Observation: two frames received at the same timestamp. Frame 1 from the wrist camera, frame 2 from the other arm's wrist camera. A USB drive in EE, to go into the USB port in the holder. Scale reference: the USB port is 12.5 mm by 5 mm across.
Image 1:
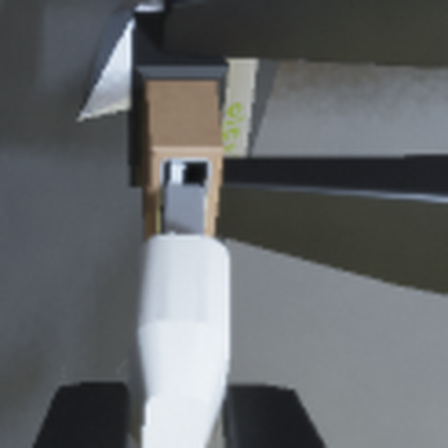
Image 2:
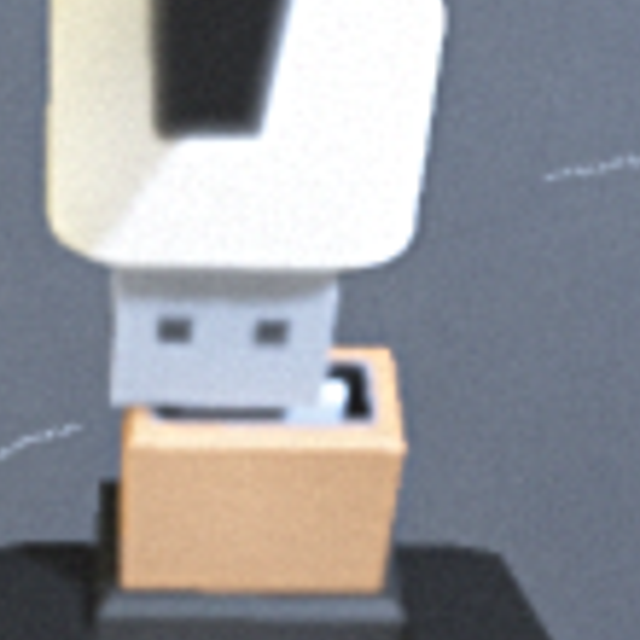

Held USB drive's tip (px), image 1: [181, 224]
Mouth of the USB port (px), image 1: [182, 203]
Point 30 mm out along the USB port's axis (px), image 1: [198, 401]
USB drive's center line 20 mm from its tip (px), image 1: [177, 349]
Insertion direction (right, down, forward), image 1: [0.00, -0.70, 0.71]
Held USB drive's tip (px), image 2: [216, 383]
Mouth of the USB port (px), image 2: [262, 391]
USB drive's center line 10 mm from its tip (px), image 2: [226, 243]
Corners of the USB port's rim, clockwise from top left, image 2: [153, 360], [365, 362], [373, 423], [154, 421]
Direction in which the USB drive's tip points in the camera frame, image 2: [-0.02, 0.77, 0.64]
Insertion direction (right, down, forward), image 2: [-0.02, 0.72, 0.69]
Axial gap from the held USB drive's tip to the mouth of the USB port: 0.6 mm
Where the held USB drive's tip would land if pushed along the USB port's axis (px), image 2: [215, 390]
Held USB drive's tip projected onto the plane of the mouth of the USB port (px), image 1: [181, 220]
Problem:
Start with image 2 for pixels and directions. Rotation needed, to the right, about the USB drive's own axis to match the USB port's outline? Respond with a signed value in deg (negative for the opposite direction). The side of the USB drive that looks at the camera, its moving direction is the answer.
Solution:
0
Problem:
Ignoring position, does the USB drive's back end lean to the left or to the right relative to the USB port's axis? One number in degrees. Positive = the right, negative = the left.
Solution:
0
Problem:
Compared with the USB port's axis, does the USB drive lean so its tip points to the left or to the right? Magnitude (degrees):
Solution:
0 degrees
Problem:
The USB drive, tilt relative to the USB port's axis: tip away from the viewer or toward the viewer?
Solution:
Toward
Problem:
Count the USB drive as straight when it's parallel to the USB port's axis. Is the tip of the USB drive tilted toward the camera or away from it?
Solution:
toward
